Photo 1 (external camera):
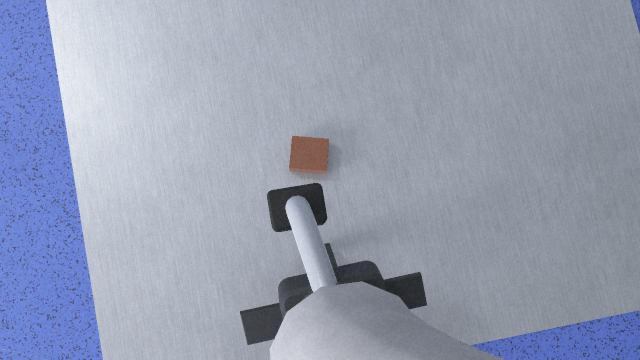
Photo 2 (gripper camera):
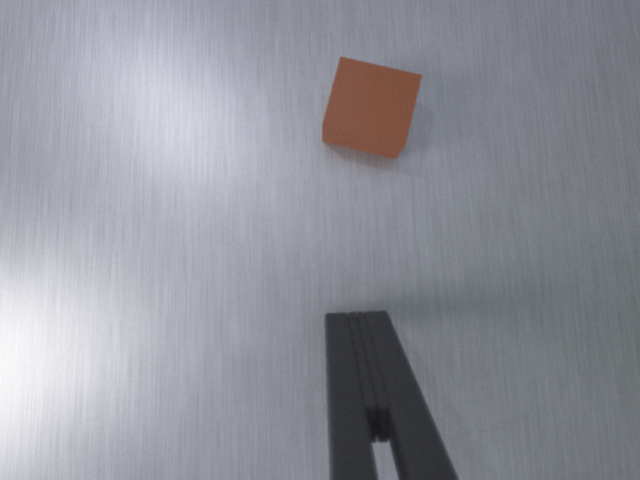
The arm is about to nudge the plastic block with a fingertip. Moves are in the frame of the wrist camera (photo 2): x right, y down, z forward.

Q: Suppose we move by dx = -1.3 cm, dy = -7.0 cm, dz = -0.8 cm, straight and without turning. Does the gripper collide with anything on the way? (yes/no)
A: no

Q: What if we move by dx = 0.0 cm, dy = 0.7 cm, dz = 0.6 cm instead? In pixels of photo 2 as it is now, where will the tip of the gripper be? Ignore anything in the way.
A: (353, 340)
